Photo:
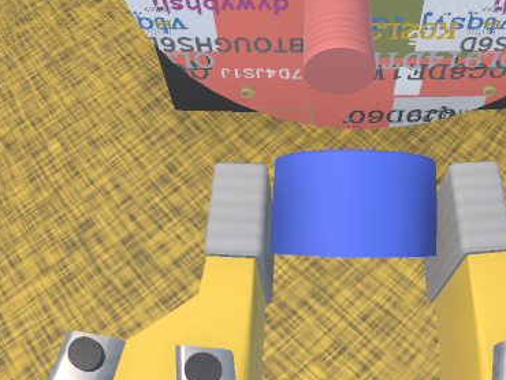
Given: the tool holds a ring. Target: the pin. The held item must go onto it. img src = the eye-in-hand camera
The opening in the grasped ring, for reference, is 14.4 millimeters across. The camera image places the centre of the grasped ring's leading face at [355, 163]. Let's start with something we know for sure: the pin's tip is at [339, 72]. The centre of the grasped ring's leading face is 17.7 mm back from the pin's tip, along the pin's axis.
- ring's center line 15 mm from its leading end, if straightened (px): [358, 245]
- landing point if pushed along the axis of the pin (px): [351, 81]
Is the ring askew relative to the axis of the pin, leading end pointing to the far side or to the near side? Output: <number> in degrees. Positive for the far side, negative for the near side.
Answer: -21
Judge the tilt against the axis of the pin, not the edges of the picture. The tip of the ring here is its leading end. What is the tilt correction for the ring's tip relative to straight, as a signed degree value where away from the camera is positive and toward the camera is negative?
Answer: +21°
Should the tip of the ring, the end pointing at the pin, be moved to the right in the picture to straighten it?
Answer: No
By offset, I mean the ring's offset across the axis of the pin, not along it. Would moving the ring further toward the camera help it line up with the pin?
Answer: Yes
